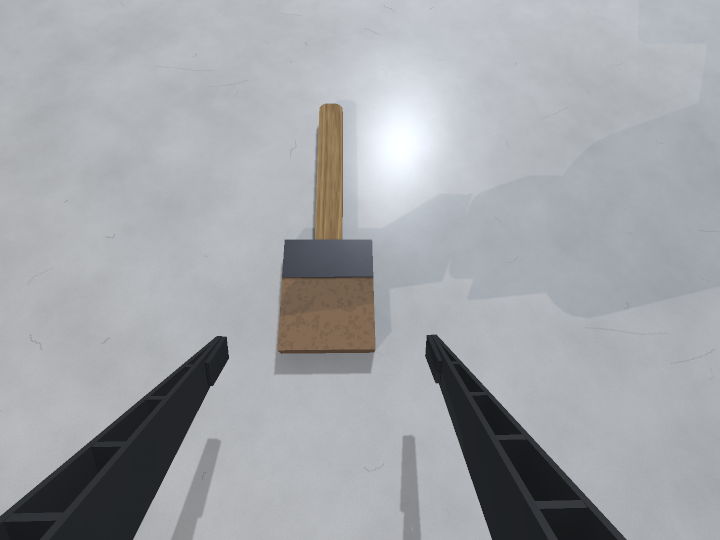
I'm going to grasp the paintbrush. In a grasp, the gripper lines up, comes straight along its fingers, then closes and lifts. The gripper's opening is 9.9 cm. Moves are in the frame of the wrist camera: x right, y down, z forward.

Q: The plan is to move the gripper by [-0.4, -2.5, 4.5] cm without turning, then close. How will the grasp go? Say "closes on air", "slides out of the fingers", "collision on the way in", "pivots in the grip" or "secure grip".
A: secure grip

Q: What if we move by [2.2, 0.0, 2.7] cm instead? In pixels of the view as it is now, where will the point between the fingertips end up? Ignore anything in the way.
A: [370, 336]

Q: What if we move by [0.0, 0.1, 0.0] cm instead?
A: [327, 348]

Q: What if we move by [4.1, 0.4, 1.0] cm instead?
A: [407, 349]

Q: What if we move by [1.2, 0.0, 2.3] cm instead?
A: [352, 337]

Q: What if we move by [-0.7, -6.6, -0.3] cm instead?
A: [313, 214]

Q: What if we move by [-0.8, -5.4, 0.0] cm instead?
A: [311, 239]
